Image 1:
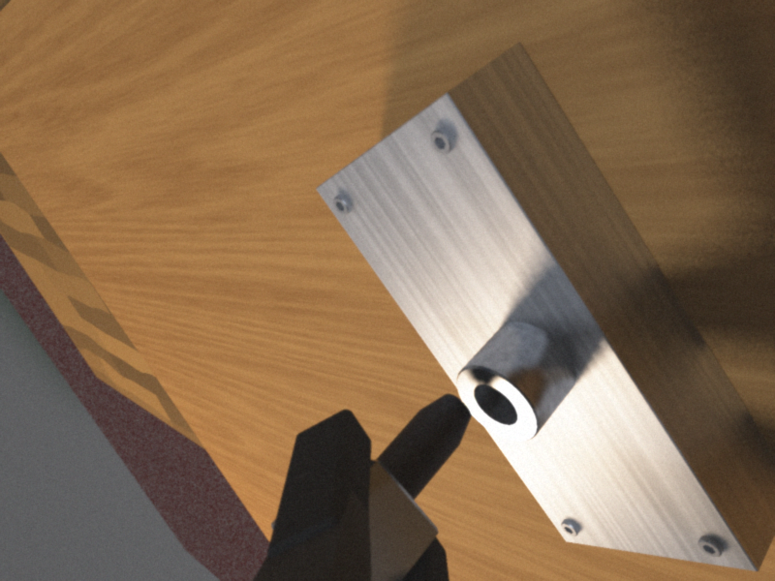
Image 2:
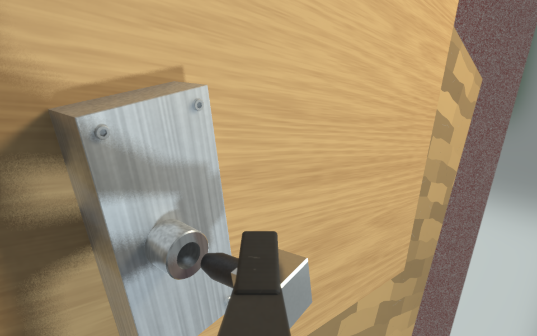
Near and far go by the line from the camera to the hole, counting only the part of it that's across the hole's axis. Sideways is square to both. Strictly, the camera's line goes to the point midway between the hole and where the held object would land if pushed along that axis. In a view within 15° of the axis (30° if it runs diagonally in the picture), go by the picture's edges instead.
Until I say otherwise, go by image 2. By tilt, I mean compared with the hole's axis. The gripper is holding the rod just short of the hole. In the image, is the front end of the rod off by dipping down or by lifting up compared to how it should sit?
down
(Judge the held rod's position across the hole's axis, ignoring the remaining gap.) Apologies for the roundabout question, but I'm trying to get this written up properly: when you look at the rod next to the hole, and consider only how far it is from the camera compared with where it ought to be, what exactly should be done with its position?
Move it closer to the camera
